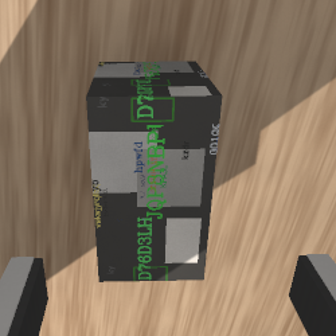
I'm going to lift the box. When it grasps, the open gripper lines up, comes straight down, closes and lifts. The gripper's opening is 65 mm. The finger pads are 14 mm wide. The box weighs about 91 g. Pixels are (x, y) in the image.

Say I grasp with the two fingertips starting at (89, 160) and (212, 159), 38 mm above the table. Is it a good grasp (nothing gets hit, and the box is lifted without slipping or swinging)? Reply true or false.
true
